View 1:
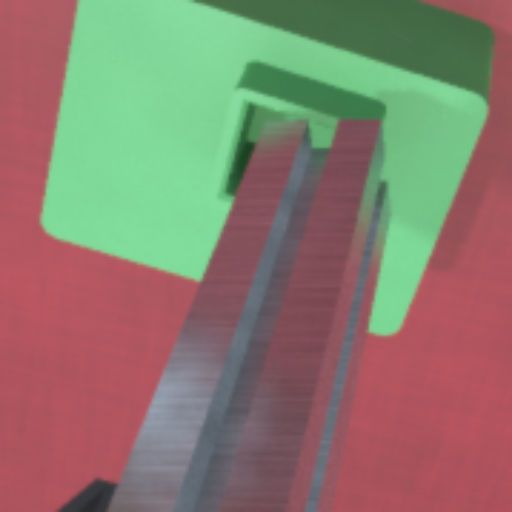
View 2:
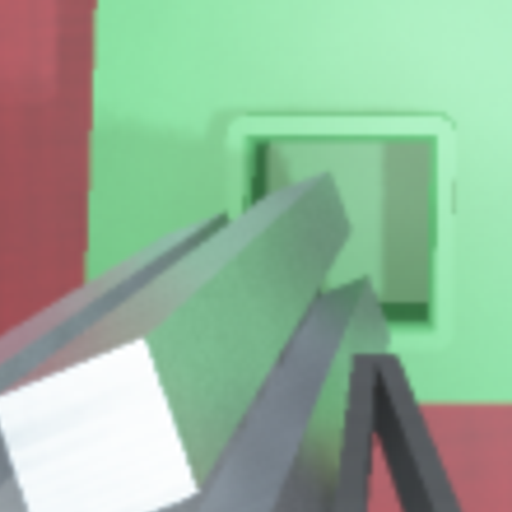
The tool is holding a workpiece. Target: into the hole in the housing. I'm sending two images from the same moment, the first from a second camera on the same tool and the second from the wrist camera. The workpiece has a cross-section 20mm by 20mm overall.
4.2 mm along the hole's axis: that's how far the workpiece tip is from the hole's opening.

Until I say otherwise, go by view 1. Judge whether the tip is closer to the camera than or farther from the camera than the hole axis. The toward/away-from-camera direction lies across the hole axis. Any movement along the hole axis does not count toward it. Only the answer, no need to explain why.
Closer
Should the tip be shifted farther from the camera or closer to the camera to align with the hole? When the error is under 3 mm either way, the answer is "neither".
Farther
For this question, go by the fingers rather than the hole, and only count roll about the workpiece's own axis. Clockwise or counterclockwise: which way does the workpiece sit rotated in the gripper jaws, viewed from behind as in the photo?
Counterclockwise
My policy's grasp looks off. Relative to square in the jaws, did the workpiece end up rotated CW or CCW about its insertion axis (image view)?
CCW
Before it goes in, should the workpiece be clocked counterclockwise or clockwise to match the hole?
clockwise
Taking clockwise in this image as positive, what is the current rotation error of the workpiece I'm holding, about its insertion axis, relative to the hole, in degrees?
-21°
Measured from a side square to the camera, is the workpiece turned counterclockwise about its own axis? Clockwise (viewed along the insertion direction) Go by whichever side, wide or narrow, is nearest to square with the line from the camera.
Yes
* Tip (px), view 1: (330, 168)
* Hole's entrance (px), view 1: (290, 169)
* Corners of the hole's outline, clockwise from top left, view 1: (247, 104), (361, 140), (330, 229), (222, 196)
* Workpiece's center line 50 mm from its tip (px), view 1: (272, 362)
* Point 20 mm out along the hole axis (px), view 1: (267, 233)
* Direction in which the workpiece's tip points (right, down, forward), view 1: [0.08, -0.53, 0.84]
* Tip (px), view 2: (277, 285)
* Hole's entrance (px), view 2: (339, 233)
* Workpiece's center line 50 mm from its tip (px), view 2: (225, 354)
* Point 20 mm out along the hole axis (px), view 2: (328, 251)
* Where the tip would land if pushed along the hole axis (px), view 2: (281, 281)
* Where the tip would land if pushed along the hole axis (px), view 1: (333, 156)
